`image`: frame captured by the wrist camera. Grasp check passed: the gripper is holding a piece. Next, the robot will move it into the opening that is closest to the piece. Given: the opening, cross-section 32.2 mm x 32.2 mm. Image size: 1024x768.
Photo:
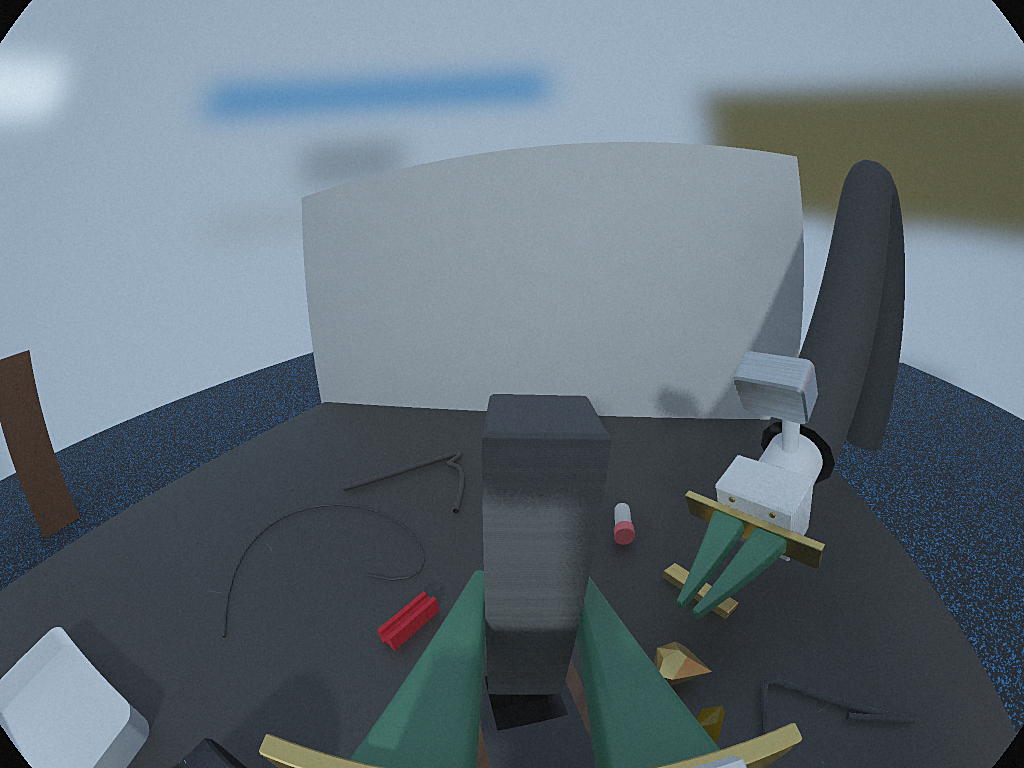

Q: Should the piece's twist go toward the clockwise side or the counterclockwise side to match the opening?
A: counterclockwise

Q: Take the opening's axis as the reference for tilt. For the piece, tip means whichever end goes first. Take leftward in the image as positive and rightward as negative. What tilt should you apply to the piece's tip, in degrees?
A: -4°

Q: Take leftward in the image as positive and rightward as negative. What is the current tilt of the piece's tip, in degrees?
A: 4°

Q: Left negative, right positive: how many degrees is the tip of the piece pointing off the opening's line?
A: -4°

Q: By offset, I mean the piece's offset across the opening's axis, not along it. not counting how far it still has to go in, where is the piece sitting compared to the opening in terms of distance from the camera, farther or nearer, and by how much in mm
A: nearer, 1.4 mm

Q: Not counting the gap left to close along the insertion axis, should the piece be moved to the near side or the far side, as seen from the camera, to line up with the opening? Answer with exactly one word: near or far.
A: far
